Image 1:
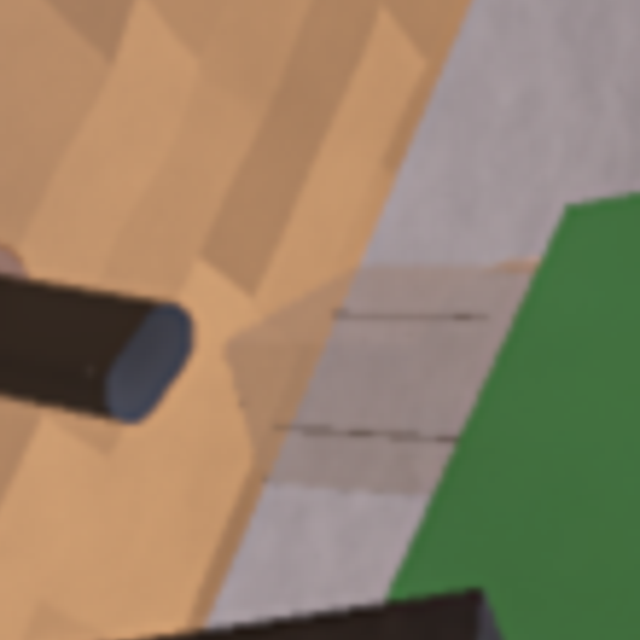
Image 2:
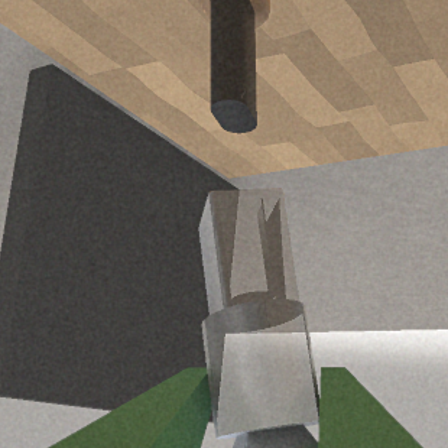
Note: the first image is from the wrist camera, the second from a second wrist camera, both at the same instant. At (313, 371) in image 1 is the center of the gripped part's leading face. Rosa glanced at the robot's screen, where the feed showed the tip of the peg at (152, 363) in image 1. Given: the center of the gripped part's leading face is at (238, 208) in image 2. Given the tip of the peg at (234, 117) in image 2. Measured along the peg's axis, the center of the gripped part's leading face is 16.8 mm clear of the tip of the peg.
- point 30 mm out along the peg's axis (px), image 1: (427, 414)
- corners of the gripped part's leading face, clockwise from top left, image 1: (218, 342), (362, 260), (398, 397), (261, 487)
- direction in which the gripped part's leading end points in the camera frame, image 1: [-0.83, -0.04, 0.56]
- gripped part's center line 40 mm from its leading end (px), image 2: (269, 431)
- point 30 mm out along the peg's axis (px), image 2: (236, 276)
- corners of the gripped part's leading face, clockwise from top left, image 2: (208, 189), (284, 187), (263, 224), (197, 228)
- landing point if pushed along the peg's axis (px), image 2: (237, 123)
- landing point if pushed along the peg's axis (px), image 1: (166, 344)

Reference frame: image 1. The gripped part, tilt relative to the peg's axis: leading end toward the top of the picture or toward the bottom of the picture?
down

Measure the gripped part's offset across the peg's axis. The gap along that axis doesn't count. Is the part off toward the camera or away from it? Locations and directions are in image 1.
away

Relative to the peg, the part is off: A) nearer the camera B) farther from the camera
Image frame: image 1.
B

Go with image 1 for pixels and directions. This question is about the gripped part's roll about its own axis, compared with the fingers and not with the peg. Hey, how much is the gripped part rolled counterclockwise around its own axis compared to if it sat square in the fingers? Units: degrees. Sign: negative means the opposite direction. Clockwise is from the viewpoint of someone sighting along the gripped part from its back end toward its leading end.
-16

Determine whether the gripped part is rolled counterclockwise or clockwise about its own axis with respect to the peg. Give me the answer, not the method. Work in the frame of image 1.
clockwise

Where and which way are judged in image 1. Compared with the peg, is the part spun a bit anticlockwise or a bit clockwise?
clockwise

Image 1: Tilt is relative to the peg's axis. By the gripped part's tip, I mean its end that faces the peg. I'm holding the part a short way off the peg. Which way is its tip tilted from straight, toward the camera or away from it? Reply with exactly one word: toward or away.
away

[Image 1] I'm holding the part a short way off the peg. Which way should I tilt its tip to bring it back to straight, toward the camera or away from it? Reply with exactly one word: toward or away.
toward

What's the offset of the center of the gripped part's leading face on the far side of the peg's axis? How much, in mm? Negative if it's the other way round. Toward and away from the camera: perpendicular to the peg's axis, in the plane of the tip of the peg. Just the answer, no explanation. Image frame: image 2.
2
